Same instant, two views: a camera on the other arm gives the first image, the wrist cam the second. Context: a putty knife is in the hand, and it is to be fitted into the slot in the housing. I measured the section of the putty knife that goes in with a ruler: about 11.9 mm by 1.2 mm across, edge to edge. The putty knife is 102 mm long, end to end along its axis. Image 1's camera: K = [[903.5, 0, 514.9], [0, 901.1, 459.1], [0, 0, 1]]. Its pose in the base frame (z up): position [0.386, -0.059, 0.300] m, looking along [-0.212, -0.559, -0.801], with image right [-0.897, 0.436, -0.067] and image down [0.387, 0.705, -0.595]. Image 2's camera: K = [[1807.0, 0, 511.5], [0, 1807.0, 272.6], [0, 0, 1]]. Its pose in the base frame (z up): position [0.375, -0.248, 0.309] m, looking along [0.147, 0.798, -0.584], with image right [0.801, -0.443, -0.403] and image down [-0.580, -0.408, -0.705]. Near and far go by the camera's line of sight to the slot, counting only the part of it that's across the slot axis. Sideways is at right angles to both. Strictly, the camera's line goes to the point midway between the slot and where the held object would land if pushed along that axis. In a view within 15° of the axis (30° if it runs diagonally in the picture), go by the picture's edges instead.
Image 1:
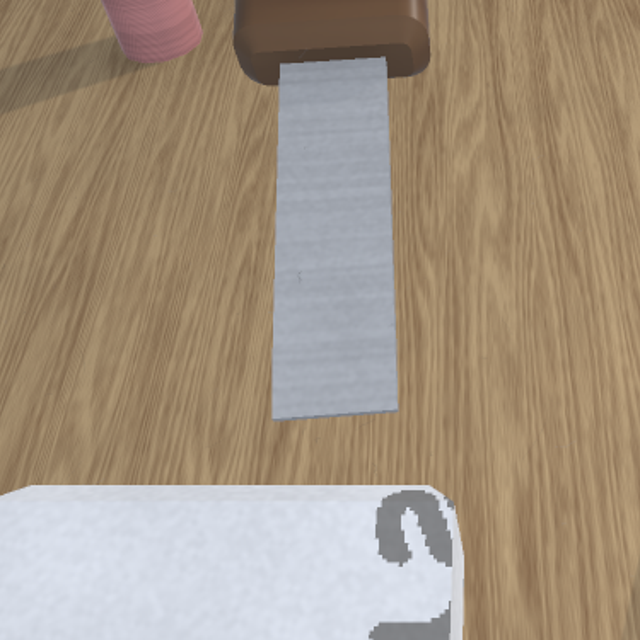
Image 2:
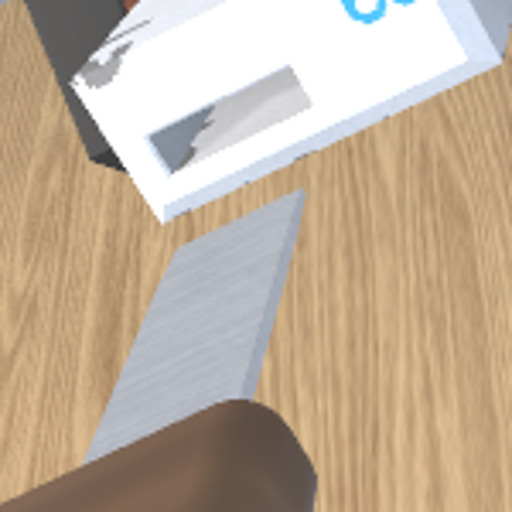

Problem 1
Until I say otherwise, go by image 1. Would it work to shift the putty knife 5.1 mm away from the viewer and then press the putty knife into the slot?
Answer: Not yet. That move goes the wrong way. Tilt the putty knife's rear end 4° to the right, pivoting on its tip. Move the putty knife 5.1 mm toward the viewer. Then push it straight in.
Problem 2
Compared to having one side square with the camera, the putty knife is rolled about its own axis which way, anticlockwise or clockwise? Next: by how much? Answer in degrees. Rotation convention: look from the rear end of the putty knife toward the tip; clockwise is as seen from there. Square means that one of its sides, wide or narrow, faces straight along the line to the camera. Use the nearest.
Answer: 11° clockwise
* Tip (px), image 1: (335, 415)
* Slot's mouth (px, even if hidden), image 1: (324, 514)
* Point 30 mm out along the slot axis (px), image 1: (348, 223)
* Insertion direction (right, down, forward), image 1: [0.00, 0.93, -0.38]
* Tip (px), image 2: (241, 221)
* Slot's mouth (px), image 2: (230, 123)
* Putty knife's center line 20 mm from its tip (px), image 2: (204, 325)
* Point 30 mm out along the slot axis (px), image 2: (143, 271)
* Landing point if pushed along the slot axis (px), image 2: (267, 167)
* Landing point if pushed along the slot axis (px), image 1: (325, 532)
